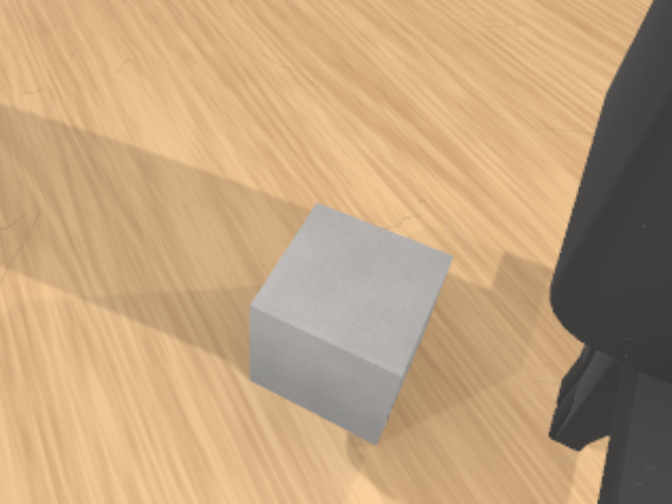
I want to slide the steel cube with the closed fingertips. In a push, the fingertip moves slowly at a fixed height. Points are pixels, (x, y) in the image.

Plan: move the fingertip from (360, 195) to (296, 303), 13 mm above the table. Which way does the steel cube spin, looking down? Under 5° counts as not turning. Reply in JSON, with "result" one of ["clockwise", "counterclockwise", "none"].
{"result": "counterclockwise"}

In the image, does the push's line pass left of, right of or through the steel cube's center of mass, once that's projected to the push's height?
Left of it

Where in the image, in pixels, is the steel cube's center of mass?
(346, 321)
